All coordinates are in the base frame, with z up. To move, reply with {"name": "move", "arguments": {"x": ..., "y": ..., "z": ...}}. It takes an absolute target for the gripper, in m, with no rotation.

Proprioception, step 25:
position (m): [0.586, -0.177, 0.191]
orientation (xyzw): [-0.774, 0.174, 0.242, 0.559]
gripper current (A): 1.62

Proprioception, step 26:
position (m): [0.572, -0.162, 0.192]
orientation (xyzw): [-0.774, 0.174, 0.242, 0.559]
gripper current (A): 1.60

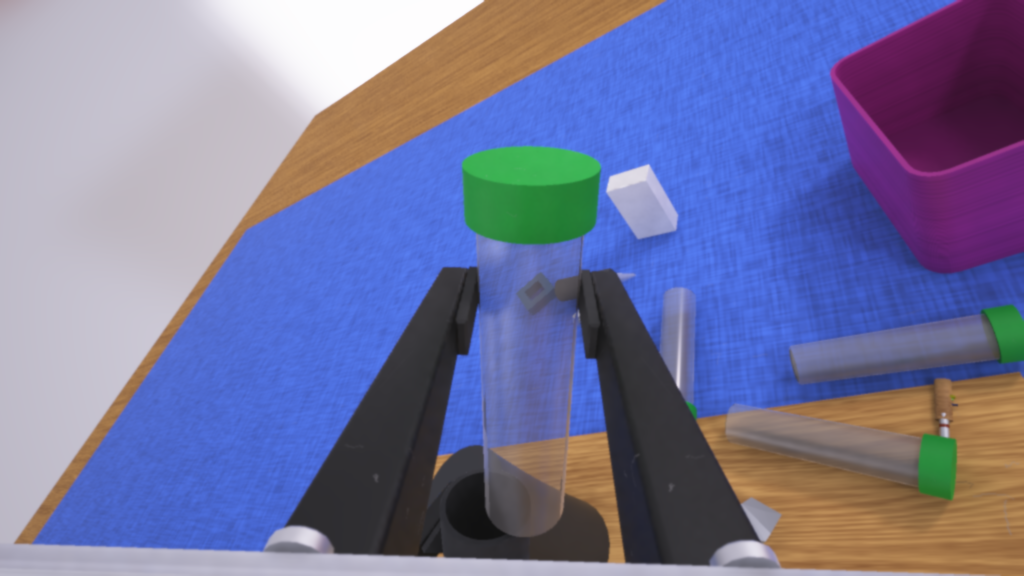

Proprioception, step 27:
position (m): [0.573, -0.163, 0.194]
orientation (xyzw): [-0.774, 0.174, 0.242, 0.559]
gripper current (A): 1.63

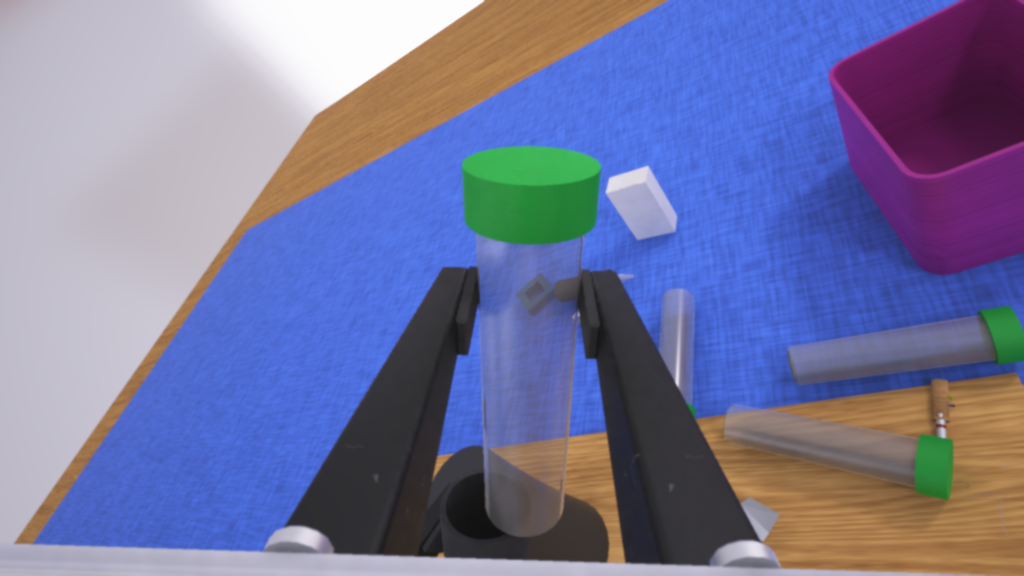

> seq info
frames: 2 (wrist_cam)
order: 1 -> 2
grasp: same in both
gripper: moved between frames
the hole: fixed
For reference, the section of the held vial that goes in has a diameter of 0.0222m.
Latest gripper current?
1.63 A
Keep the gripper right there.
{"name": "move", "arguments": {"x": 0.573, "y": -0.163, "z": 0.194}}
